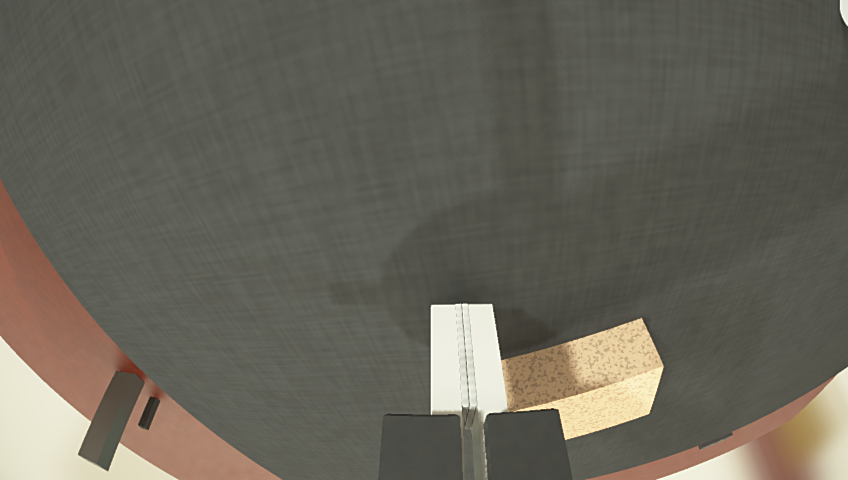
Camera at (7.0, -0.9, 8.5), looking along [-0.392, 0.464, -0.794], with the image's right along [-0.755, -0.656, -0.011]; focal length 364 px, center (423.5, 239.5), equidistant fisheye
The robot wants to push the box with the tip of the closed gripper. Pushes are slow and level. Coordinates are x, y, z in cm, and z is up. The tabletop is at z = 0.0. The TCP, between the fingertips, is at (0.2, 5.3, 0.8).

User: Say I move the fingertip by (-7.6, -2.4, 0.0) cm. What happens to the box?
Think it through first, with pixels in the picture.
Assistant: The push goes from (460, 319) to (621, 360).
In the picture, it goes mostly right.
The center of mass is at (573, 393). Projected to the push's height, it's at (571, 386).
The push's line passes above the center of mass.
Pushing right, above the center of mass, turns it clockwise.
Answer: It slides, and turns clockwise by about 30° (seen from above).
